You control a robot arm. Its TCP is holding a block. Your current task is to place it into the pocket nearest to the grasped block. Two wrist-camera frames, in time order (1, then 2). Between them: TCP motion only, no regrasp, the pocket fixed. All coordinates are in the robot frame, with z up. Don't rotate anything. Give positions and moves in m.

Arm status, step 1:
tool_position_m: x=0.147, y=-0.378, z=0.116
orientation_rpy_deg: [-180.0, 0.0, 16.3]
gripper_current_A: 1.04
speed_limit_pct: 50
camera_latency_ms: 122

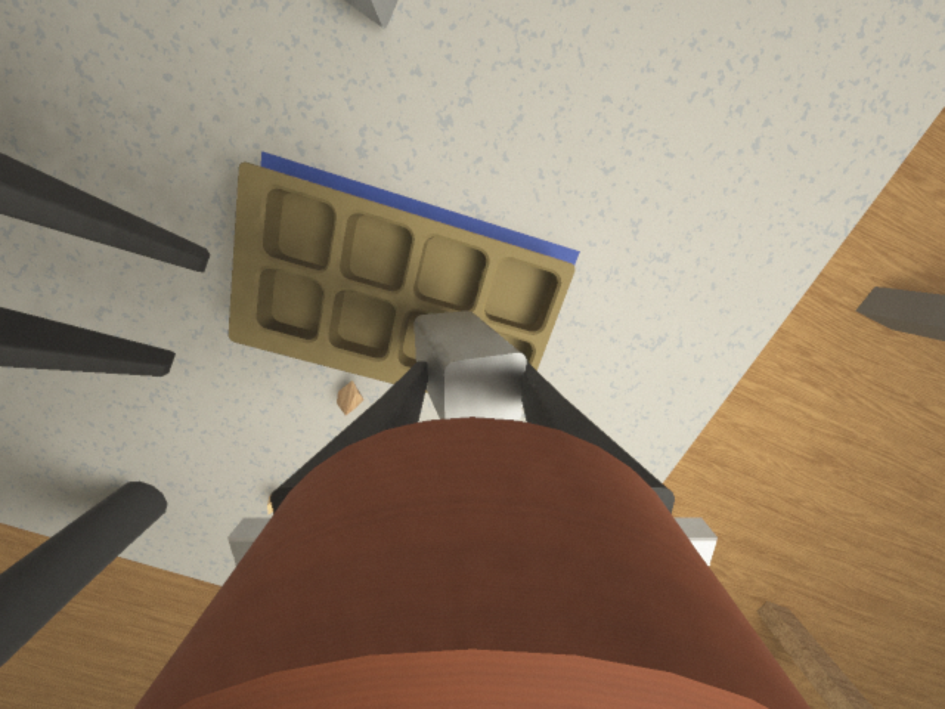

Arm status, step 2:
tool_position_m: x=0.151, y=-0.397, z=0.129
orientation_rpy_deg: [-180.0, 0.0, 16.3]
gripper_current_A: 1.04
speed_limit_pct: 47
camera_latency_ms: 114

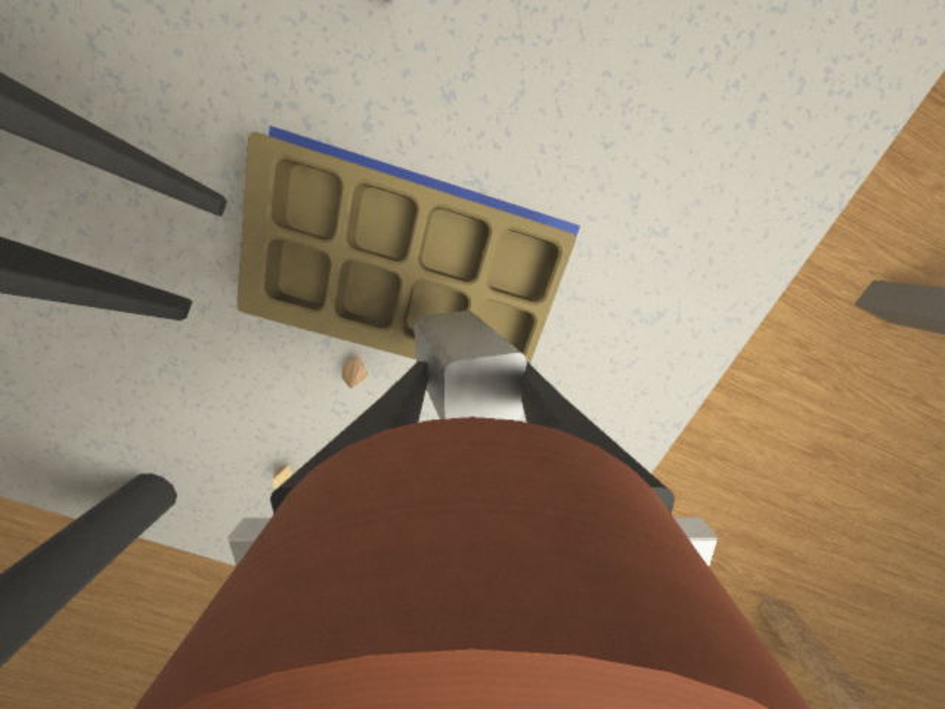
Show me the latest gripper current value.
1.04 A

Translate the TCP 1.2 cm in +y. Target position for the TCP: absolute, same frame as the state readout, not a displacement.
x=0.151, y=-0.385, z=0.129
